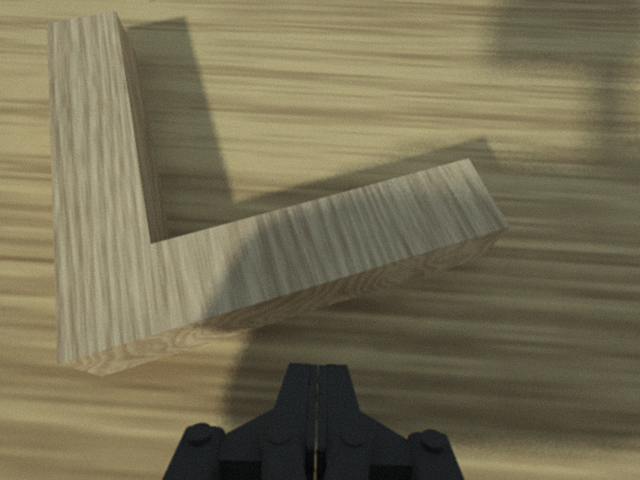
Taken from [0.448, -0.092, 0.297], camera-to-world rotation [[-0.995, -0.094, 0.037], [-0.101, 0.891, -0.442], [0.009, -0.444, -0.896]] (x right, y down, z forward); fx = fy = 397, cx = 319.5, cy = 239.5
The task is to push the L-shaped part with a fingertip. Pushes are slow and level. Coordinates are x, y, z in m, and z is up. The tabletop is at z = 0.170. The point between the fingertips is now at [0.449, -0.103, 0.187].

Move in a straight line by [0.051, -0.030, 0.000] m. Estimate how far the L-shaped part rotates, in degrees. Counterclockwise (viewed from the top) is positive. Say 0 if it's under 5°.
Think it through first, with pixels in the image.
The push goes from [317, 387] to [159, 263].
In the image, it goes mostly left.
The center of mass is at [199, 201]. Projected to the push's height, it's at [195, 193].
The push's line passes below the center of mass.
Pushing left, below the center of mass, turns it clockwise.
Answer: -13

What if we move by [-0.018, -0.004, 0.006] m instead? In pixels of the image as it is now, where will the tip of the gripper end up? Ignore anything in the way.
[392, 375]

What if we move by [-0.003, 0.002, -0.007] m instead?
[326, 400]

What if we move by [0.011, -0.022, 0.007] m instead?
[284, 296]
